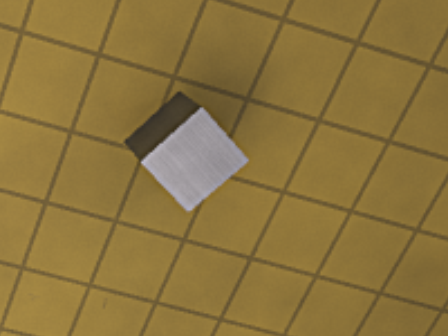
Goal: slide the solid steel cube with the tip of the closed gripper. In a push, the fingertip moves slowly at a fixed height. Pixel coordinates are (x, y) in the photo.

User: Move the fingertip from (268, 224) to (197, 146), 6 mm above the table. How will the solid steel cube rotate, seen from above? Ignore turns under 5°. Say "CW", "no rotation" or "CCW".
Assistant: CCW
